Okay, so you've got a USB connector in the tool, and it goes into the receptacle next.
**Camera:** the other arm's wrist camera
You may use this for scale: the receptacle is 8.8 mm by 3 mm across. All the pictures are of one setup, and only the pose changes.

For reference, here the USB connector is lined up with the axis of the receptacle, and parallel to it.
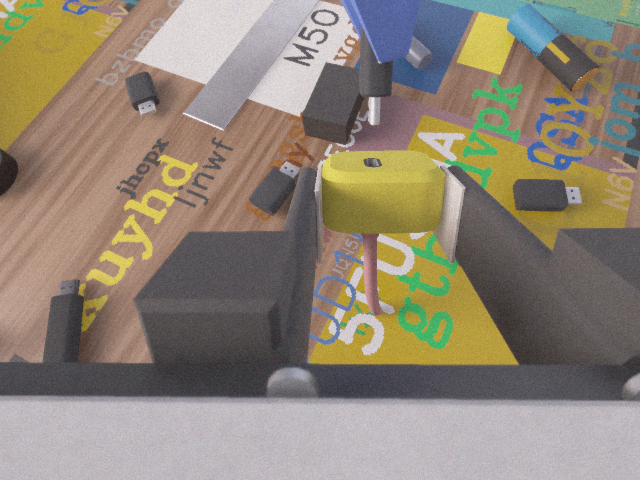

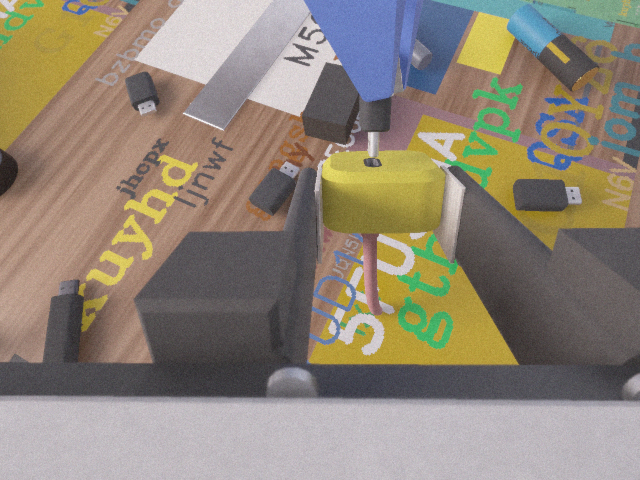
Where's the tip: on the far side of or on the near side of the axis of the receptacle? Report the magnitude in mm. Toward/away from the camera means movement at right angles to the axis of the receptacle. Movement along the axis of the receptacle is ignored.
0 mm
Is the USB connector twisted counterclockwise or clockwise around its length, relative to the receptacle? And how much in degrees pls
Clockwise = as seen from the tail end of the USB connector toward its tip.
0°
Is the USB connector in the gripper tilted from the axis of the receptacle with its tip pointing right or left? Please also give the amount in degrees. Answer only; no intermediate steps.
0°
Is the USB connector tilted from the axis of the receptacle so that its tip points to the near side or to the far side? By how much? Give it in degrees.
0°
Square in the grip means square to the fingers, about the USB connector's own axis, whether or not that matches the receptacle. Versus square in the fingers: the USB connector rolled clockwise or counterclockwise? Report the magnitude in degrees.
18° counterclockwise
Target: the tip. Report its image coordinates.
(373, 154)
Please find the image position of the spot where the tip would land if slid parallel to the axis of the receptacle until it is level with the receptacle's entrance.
(372, 162)

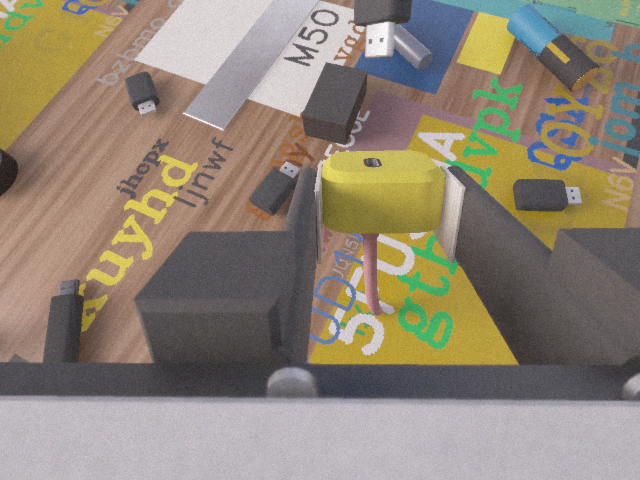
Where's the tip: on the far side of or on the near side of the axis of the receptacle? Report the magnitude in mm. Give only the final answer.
4 mm to the near side
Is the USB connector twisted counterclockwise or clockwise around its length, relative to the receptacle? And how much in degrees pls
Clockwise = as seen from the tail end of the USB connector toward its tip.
39° counterclockwise
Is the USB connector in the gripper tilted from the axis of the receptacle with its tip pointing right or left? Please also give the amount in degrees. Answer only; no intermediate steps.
2° left
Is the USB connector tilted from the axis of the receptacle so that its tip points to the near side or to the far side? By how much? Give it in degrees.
4° to the near side
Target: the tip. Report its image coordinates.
(378, 56)
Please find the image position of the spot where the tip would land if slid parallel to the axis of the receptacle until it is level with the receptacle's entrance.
(374, 165)

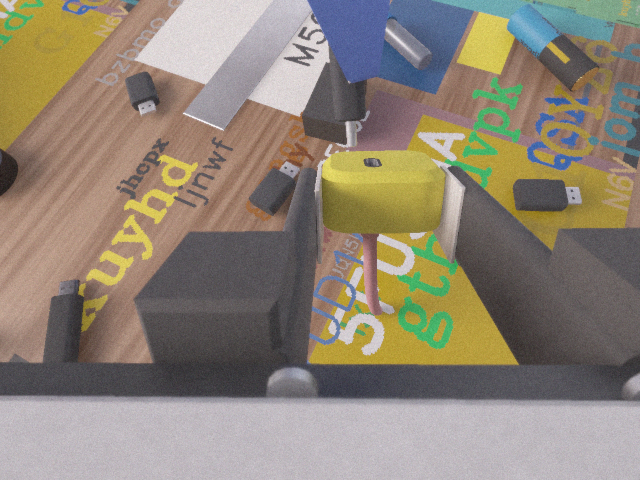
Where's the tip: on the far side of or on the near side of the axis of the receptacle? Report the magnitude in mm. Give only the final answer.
7 mm to the near side
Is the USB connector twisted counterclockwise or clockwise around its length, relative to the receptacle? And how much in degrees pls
0°
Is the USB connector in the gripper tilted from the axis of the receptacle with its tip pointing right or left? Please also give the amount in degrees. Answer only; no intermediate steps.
4° right
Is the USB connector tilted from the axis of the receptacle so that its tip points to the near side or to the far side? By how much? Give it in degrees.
8° to the far side
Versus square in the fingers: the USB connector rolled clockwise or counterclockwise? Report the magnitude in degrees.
0°
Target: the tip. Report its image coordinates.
(352, 142)
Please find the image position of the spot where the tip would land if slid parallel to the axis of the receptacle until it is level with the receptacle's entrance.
(351, 168)

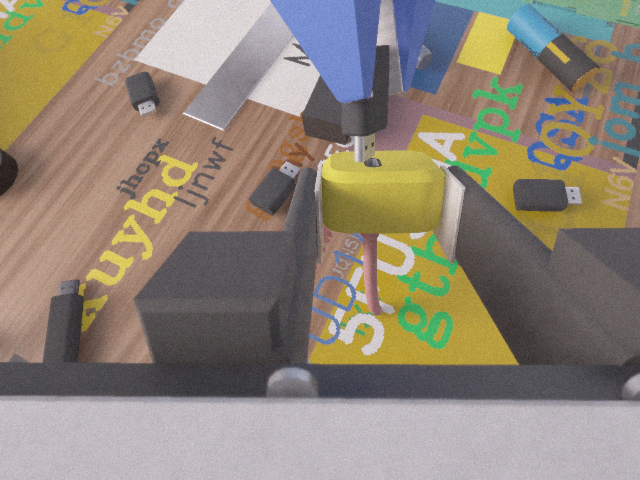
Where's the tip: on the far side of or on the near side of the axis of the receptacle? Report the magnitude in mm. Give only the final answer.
8 mm to the near side
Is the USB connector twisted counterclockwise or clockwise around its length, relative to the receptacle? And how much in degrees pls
31° clockwise
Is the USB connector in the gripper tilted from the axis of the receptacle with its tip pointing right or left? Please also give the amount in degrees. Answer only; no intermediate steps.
1° right
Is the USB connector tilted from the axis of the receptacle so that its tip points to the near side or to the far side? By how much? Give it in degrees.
2° to the far side
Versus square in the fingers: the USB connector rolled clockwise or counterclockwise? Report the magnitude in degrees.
4° counterclockwise
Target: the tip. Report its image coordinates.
(364, 158)
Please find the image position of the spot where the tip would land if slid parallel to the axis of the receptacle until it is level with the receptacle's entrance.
(364, 170)

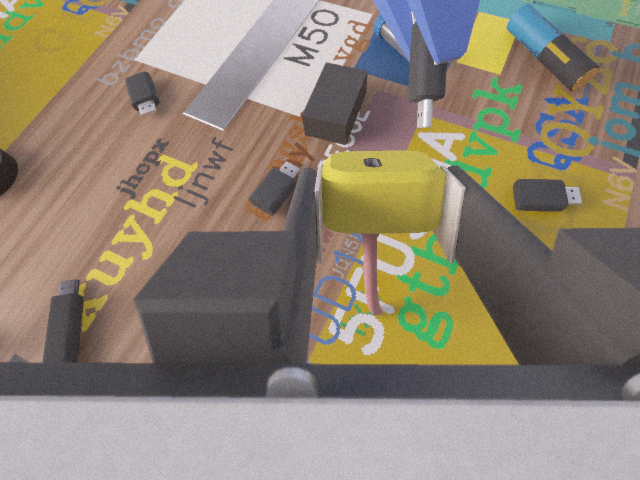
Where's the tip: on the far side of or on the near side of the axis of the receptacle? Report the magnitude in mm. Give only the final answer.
3 mm to the far side
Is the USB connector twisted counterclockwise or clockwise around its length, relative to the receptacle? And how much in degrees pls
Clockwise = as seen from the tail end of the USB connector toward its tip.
1° counterclockwise
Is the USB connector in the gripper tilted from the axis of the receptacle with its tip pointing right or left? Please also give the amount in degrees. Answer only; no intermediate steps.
1° right
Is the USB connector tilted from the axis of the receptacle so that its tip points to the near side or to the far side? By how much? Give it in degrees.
10° to the near side
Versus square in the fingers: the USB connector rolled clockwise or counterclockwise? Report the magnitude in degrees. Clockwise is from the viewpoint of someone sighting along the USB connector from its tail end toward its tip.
0°
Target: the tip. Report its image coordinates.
(424, 127)
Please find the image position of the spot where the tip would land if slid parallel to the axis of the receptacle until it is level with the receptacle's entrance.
(421, 161)

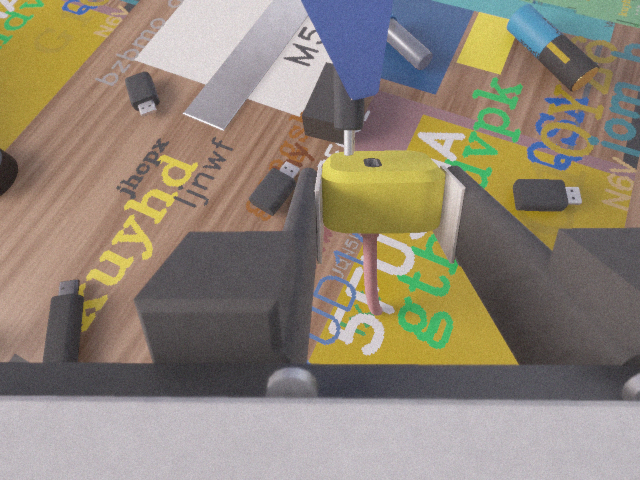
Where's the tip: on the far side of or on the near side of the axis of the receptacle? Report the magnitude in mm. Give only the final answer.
1 mm to the near side
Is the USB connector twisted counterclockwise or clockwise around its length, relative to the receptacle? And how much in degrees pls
6° clockwise
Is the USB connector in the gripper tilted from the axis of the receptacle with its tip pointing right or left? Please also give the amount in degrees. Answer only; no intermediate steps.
0°
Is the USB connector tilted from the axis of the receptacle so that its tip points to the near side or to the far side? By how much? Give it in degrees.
0°
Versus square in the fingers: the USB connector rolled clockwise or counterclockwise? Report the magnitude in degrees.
6° clockwise
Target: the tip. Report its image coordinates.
(349, 152)
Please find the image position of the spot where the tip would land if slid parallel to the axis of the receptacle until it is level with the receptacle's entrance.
(349, 163)

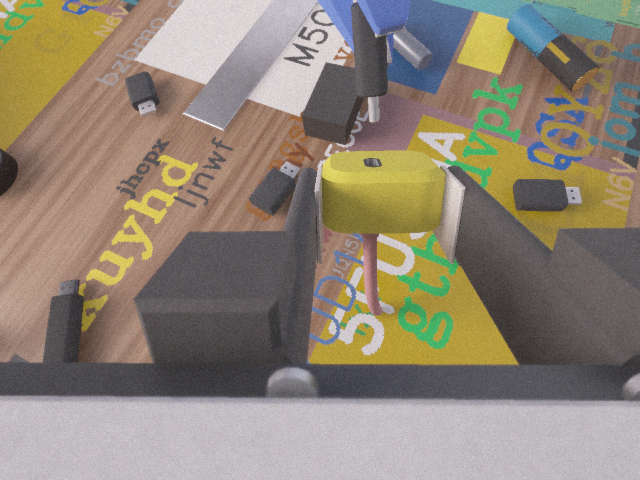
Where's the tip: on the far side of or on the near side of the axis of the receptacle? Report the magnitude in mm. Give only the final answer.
1 mm to the near side
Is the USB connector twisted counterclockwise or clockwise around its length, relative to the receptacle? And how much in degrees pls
7° clockwise
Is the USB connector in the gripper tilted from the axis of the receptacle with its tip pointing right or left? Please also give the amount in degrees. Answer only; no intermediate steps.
5° right
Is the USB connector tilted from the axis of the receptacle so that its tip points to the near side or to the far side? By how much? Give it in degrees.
11° to the far side
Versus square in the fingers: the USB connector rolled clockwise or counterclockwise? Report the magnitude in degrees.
9° clockwise
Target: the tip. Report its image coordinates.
(374, 117)
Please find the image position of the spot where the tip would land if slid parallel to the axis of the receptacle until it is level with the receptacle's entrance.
(372, 163)
